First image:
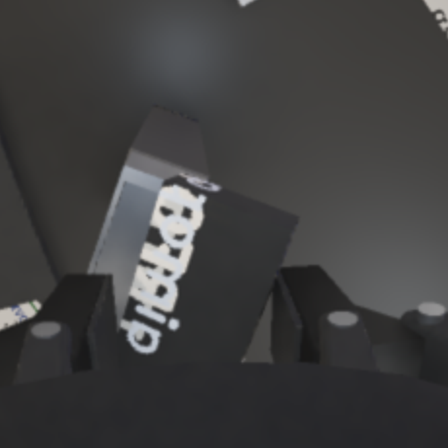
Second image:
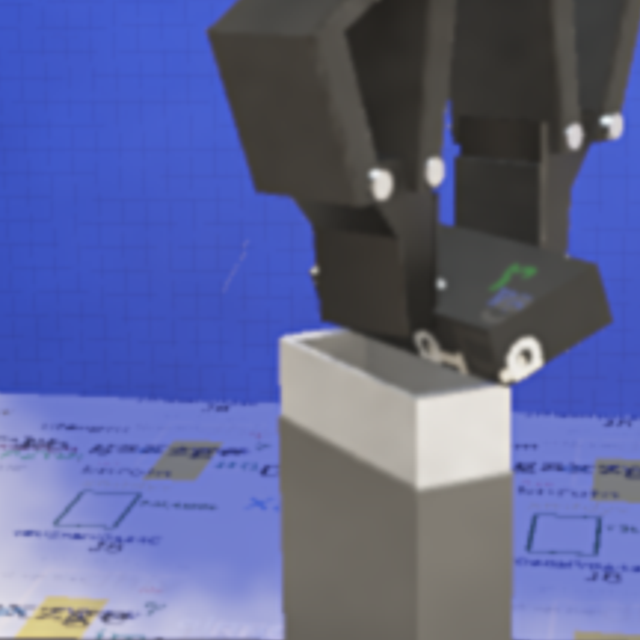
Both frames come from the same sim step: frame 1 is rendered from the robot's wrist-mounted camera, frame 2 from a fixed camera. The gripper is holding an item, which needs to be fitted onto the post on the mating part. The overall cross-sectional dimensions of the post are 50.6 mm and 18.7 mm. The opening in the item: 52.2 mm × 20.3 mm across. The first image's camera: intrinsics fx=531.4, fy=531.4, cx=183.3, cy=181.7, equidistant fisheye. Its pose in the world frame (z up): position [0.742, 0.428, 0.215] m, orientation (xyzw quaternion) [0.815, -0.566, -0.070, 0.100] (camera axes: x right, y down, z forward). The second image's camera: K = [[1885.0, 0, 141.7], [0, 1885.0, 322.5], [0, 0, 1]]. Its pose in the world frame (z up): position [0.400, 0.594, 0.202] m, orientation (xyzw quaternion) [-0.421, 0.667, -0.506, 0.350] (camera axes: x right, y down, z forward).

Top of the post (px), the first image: (128, 285)
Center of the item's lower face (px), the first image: (198, 316)
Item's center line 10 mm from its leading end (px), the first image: (184, 334)
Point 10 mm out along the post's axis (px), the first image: (123, 305)
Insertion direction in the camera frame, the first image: [0.00, -0.24, 0.97]
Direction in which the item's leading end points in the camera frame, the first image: [0.32, -0.14, 0.94]
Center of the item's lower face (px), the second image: (462, 323)
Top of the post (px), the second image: (388, 360)
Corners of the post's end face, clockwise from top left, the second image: (279, 337), (363, 324), (509, 385), (417, 401)
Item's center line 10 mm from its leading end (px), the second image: (447, 276)
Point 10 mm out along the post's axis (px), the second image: (387, 307)
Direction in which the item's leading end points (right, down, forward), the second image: [0.33, 0.87, 0.38]
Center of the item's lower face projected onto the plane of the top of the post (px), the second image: (462, 347)
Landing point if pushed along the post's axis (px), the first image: (198, 306)

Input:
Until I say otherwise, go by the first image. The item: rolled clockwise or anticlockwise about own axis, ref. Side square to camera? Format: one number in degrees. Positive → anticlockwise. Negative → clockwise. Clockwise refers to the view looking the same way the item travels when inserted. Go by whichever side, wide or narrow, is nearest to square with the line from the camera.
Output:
16.9

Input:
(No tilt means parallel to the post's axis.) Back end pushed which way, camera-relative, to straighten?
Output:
Away from the camera.

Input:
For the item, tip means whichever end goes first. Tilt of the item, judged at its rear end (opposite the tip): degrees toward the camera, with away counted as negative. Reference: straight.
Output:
4.0°

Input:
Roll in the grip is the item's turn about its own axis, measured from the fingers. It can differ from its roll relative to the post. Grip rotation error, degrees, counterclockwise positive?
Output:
-20.0°

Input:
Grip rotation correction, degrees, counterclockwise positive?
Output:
+20.0°

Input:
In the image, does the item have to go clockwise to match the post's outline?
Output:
Yes.

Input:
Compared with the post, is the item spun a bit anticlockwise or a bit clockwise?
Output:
anticlockwise

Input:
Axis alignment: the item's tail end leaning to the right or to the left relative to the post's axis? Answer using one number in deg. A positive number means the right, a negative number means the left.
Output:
-19.0

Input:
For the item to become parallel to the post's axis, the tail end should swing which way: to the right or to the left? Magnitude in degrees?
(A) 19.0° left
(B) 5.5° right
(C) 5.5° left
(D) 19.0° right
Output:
D

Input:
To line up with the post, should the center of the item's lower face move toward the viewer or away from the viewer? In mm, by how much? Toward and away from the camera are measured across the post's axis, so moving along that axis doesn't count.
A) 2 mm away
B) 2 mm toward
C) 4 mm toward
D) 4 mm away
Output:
C

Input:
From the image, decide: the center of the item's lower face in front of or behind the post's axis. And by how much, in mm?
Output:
Behind, 4 mm

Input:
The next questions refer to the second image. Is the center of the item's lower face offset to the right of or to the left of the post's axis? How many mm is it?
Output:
Right, 14 mm
